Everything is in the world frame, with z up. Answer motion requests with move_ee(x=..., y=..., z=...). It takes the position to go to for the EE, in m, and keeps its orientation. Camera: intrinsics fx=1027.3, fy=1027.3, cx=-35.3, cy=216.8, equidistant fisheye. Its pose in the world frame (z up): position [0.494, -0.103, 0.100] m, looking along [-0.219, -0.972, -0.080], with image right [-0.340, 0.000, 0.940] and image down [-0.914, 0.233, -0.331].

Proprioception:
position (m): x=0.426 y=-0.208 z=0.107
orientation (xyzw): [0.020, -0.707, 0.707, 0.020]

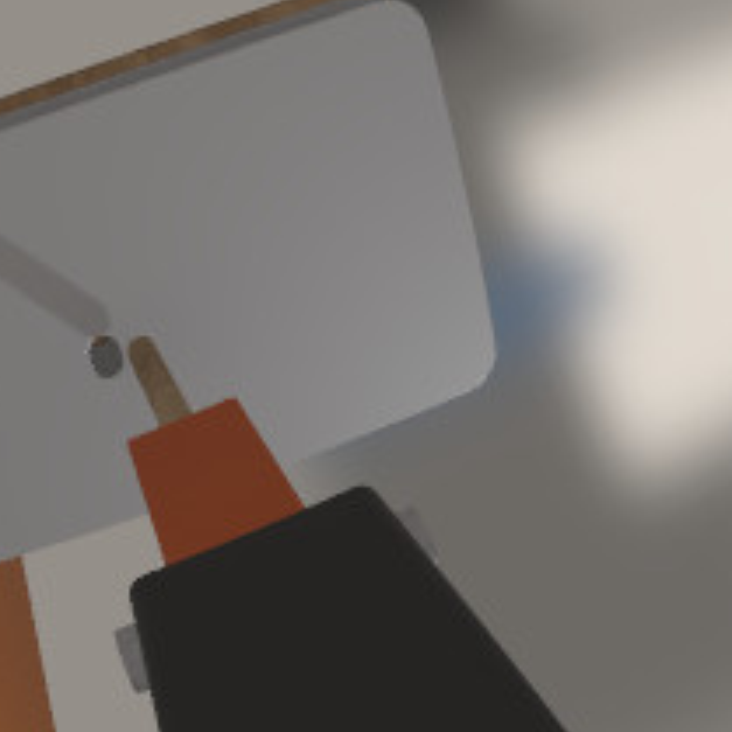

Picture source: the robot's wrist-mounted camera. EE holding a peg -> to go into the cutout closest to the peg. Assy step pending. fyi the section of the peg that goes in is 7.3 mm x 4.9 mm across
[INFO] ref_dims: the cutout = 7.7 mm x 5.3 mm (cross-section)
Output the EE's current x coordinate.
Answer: 0.426 m
